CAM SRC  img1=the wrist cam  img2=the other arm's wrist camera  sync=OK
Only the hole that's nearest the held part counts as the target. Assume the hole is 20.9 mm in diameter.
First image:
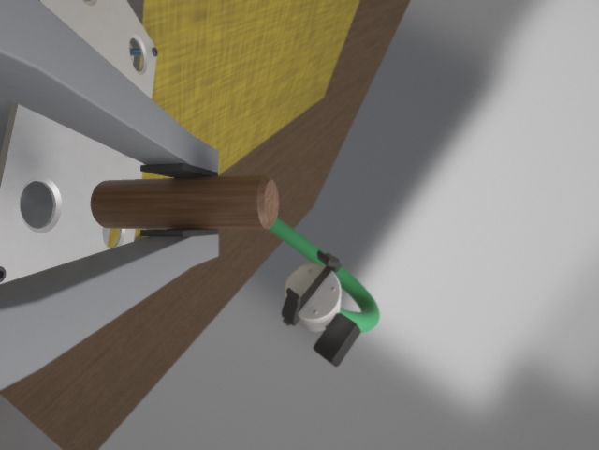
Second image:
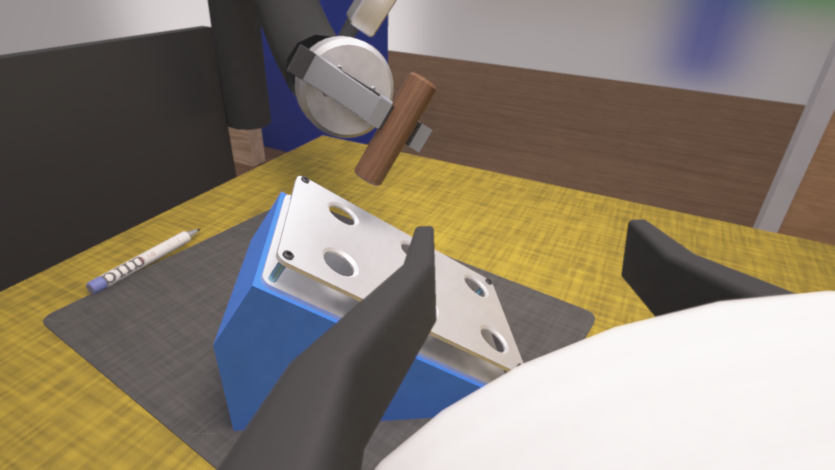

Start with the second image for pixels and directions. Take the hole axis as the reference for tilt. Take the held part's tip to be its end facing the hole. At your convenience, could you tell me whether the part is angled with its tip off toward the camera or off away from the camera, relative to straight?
Toward

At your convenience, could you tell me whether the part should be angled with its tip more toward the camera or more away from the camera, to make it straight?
Away

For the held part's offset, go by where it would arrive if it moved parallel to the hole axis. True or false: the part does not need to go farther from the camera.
True

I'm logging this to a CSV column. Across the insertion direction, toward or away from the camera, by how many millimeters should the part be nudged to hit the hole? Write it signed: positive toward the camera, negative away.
2

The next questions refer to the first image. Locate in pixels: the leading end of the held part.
(105, 204)

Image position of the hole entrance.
(42, 204)

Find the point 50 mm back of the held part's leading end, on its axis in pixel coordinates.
(211, 202)

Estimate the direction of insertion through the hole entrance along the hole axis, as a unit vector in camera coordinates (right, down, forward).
[-1.00, -0.02, 0.03]

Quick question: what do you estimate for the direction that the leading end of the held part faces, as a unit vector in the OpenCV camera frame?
[-0.97, 0.00, 0.24]

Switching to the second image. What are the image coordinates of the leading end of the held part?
(366, 179)

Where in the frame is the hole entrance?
(343, 213)

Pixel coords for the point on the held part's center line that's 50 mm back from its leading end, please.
(404, 114)

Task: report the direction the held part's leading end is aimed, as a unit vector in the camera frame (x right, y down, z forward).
[-0.52, 0.84, 0.18]

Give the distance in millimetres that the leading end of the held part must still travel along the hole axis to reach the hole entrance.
29 mm

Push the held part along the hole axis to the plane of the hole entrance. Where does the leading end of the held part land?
(343, 212)

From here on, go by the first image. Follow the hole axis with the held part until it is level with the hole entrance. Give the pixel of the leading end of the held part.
(39, 203)

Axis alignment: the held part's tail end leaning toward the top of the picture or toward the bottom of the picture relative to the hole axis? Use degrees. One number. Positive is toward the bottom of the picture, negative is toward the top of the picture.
-1
